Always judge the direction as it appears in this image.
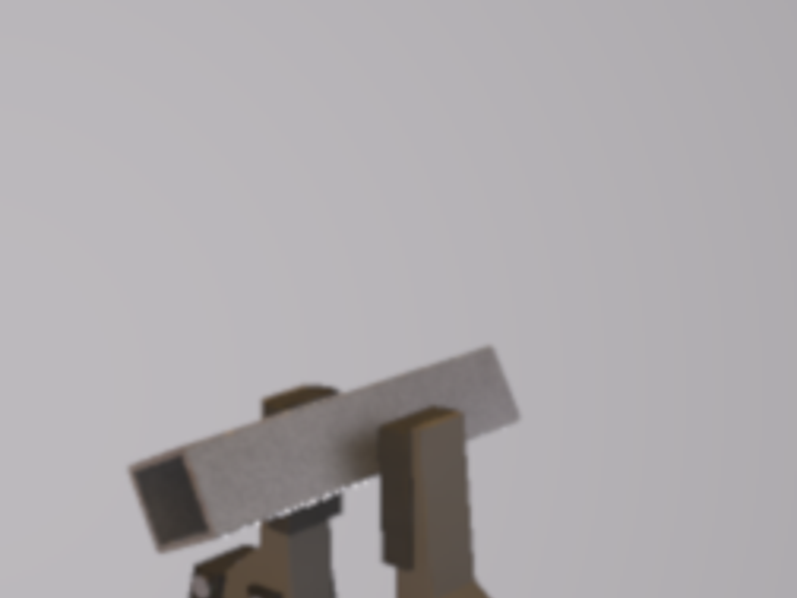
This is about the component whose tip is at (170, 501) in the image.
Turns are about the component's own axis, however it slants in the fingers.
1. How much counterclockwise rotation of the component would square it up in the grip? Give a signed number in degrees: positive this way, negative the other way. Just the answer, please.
-24.6
